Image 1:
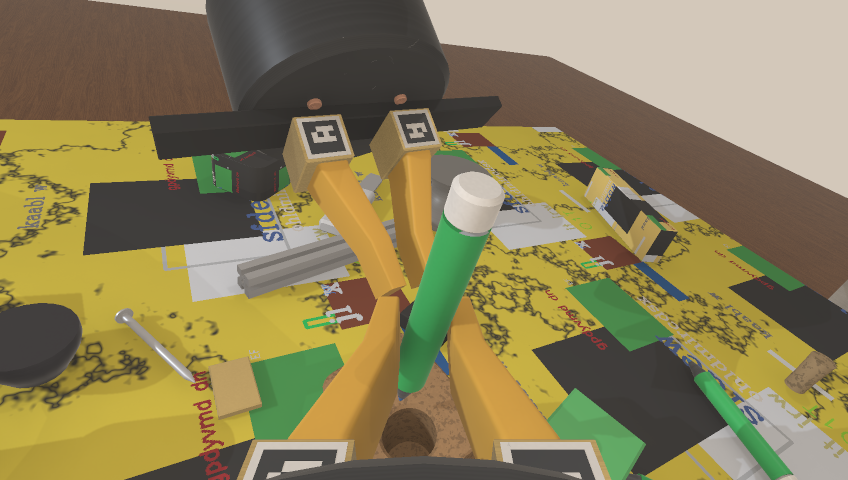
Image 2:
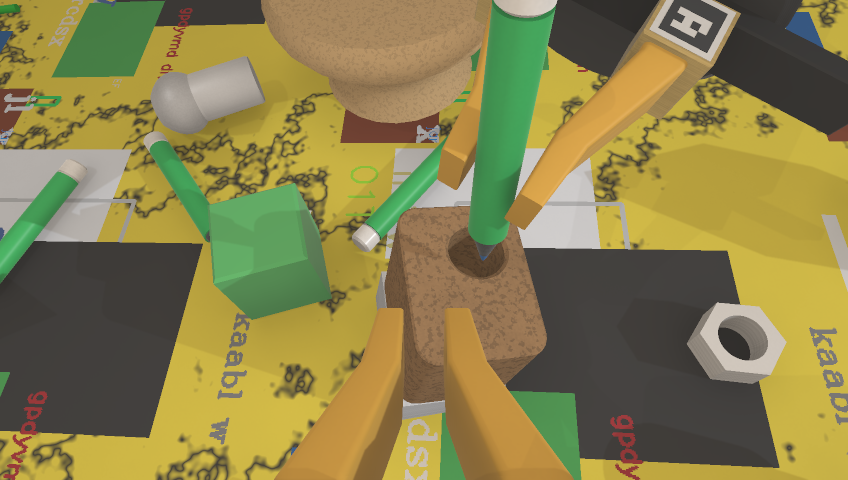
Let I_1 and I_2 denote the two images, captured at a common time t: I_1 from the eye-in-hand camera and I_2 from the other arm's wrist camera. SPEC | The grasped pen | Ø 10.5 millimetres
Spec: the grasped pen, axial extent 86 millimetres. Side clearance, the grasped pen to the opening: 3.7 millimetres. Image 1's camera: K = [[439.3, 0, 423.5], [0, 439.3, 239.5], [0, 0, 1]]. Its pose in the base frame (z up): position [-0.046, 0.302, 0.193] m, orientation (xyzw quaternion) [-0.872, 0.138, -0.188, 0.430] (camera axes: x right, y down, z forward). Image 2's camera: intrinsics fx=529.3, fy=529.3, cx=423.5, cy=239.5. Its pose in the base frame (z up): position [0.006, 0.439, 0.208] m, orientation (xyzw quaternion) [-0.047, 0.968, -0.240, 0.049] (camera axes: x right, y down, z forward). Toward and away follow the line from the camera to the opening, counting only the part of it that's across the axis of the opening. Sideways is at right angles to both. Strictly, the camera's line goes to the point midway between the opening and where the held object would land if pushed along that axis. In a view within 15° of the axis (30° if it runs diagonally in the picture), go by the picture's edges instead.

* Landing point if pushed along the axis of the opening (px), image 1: x=400, y=411

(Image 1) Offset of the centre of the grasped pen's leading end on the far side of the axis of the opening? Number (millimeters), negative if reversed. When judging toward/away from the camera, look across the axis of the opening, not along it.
7.1

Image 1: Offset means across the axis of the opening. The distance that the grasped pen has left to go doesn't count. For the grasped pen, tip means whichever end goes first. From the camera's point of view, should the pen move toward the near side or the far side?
Toward the near side.
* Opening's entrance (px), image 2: x=477, y=249
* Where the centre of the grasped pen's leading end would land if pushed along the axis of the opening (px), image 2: x=476, y=272
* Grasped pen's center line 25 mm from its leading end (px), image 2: x=491, y=203

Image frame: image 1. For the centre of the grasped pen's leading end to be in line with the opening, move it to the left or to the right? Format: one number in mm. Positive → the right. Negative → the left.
2.9

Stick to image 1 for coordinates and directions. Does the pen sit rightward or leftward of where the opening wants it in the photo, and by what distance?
Leftward, 2.9 mm
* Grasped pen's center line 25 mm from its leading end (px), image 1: x=416, y=357

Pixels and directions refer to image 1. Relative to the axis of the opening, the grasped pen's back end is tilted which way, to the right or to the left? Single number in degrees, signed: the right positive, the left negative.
10
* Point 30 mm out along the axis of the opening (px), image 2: x=505, y=193
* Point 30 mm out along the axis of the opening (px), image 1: x=410, y=386
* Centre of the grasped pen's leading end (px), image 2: x=483, y=258
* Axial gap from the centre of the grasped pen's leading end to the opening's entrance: 8.4 mm
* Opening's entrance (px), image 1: x=409, y=432

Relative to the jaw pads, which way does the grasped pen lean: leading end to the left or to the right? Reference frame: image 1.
Left
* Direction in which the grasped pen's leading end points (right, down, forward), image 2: [0.00, 0.57, 0.82]
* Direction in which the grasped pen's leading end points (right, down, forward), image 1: [-0.21, 0.71, 0.67]
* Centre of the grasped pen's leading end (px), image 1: x=400, y=399

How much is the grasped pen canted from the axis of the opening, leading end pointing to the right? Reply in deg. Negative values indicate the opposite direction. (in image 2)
10

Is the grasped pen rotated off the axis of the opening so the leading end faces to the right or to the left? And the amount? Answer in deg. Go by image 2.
10 degrees right
